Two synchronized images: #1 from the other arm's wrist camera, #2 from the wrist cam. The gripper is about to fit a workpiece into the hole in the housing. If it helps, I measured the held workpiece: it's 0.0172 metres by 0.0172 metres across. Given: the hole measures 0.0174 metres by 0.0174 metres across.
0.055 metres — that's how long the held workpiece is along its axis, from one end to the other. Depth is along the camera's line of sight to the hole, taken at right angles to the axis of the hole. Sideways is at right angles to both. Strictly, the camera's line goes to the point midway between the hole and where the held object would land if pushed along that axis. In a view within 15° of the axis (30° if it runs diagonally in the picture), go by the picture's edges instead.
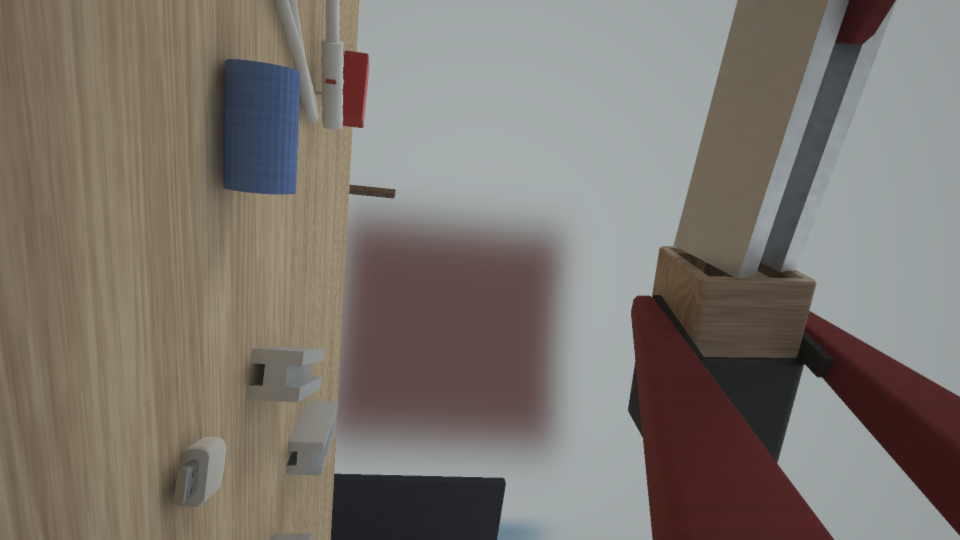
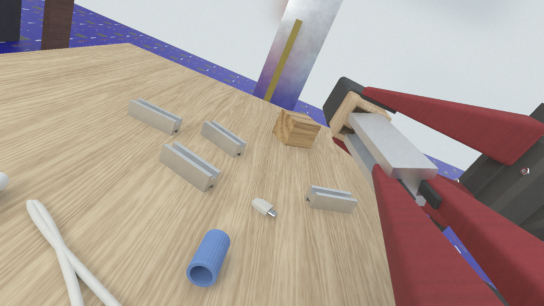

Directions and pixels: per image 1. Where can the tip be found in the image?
(733, 257)
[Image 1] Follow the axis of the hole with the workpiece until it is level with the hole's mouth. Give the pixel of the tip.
(732, 262)
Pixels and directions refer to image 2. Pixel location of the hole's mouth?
(361, 127)
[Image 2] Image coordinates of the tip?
(362, 128)
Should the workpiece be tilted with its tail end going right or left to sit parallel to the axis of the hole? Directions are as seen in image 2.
Left
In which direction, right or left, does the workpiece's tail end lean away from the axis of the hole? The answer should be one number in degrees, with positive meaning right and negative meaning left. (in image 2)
+5
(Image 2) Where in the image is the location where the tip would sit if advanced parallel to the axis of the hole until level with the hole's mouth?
(361, 127)
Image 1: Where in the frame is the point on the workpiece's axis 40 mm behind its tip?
(797, 53)
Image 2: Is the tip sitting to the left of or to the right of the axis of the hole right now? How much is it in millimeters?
Right, 0.1 mm
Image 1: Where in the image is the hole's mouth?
(731, 262)
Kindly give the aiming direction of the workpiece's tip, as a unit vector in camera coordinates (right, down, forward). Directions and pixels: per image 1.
[-0.09, 0.91, 0.42]
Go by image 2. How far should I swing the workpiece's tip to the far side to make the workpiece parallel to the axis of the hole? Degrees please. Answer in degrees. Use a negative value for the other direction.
+4
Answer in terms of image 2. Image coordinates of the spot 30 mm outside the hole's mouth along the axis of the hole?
(375, 153)
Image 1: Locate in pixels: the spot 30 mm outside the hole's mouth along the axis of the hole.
(761, 115)
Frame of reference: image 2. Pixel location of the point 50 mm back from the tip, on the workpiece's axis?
(403, 180)
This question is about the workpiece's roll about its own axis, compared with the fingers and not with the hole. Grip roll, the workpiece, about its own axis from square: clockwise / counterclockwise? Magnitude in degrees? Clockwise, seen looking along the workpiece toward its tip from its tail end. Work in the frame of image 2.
0°
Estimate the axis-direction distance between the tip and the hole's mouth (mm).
1.1 mm
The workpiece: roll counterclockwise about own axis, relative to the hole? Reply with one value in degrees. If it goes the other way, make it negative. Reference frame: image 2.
+22
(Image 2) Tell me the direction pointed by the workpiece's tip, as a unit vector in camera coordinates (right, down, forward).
[-0.06, -0.48, 0.88]
